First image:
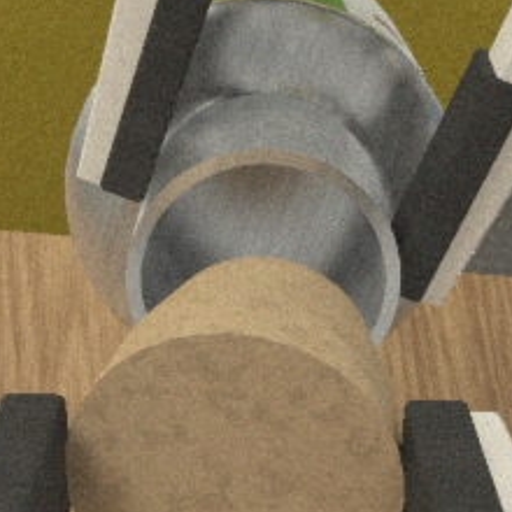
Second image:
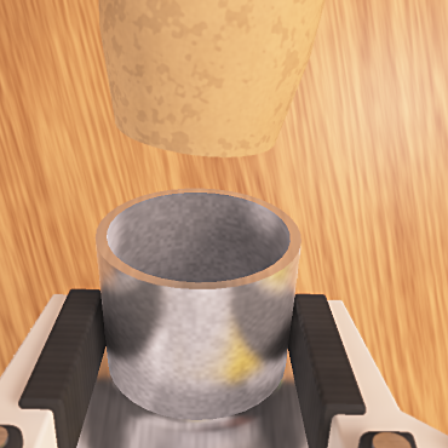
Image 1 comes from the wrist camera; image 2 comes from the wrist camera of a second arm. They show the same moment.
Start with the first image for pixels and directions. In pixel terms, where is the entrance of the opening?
(263, 284)

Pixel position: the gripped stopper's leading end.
(263, 359)

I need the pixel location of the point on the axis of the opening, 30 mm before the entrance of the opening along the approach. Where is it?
(264, 392)

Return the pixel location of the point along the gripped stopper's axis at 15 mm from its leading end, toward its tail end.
(247, 424)

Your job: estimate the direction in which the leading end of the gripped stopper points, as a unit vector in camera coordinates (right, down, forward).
[0.10, -0.50, 0.86]

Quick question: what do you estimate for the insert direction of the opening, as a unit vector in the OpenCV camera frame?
[-0.01, -0.49, 0.87]

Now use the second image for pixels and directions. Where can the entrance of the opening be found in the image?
(199, 231)

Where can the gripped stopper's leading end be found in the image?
(196, 129)

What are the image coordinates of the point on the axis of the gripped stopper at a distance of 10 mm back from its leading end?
(203, 64)

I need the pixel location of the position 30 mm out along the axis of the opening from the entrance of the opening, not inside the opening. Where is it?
(201, 50)

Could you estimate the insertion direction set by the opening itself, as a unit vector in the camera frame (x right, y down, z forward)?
[-0.03, 0.82, 0.57]

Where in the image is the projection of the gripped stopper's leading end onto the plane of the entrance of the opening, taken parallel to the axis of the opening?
(195, 226)

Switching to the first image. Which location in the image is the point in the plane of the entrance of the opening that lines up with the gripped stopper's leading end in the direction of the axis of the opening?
(262, 299)

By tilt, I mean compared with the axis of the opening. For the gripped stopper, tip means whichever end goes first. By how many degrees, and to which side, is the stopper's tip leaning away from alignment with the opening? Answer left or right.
7 degrees, right

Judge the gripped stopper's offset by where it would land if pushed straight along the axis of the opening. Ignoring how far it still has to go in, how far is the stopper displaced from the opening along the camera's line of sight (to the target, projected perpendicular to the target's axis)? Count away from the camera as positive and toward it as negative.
+2 mm

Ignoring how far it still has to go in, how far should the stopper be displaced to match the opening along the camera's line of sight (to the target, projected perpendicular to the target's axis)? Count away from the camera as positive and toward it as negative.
-2 mm

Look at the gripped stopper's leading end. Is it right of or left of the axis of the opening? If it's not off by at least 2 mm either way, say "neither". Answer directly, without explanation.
neither

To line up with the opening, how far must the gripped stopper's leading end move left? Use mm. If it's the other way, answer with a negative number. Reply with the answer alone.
0

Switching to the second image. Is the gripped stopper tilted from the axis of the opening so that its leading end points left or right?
left
